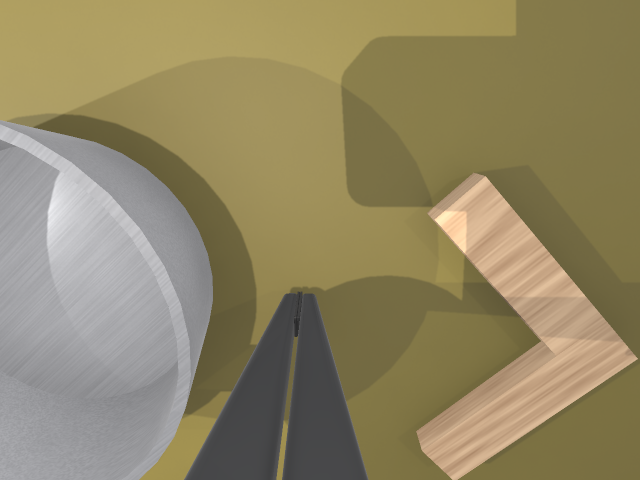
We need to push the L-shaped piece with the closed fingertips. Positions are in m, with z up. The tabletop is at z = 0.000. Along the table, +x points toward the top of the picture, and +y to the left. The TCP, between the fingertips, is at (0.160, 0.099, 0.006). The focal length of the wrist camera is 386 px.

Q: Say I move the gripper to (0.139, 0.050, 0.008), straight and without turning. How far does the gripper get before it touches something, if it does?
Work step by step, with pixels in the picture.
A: Path of the gripper's tip: (300, 300) to (425, 354)
Height above the table: 0.006 m to 0.008 m
Nothing is in the way.
Answer: All the way

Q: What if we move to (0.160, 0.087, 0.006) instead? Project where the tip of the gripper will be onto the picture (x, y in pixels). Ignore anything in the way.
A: (332, 301)

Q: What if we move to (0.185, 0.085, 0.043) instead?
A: (343, 274)

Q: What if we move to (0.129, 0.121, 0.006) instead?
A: (248, 369)
